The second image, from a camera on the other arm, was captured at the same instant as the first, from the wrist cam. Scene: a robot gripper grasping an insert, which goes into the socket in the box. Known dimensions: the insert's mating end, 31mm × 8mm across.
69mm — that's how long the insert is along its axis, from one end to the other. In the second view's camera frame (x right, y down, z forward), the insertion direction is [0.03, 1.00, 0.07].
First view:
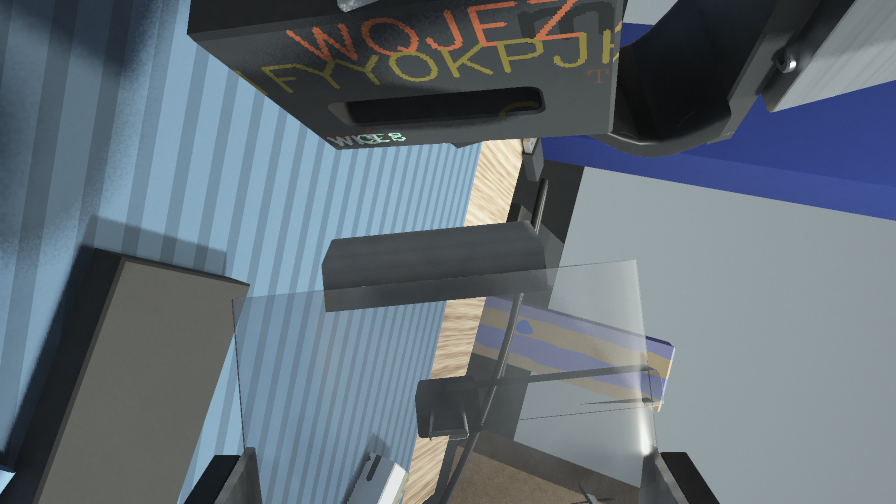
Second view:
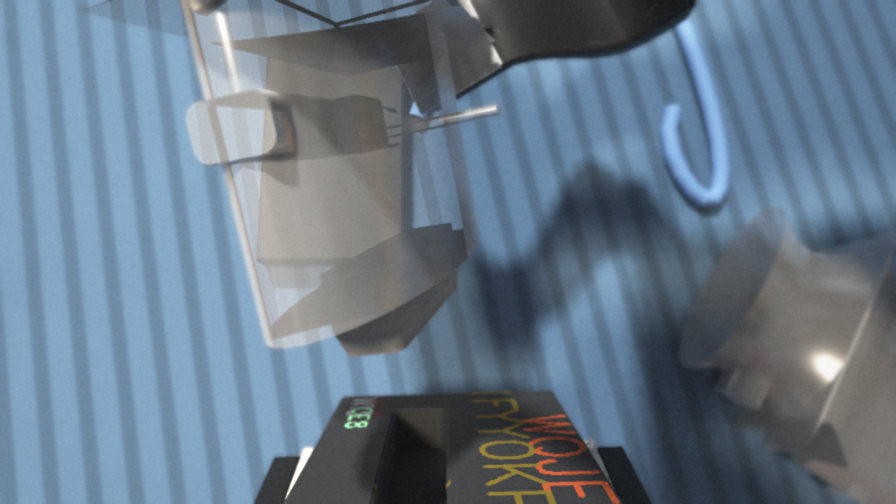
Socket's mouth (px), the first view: (435, 108)
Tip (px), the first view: (430, 231)
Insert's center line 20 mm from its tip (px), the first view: (444, 371)
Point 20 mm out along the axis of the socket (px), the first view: (429, 240)
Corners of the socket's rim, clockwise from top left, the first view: (326, 105), (538, 86), (543, 112), (350, 126)
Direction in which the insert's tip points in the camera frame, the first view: [-0.10, -0.99, 0.04]
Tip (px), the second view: (411, 315)
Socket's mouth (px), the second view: (415, 449)
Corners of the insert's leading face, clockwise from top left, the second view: (344, 357), (417, 290), (459, 285), (402, 352)
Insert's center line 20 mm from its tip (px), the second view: (382, 168)
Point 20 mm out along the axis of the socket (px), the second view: (411, 305)
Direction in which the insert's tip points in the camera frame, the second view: [0.18, 0.97, 0.17]
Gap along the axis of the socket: 18.7 mm
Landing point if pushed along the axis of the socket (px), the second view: (415, 450)
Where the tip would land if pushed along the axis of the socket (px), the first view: (436, 108)

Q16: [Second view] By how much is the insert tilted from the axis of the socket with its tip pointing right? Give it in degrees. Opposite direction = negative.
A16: 9

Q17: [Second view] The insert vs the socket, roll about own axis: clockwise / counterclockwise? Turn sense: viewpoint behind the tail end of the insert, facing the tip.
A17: Clockwise

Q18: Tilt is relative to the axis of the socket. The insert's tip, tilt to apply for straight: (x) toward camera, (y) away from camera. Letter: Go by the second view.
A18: x

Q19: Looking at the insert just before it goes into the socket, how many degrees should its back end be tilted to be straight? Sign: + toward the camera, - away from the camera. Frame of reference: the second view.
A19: -5°
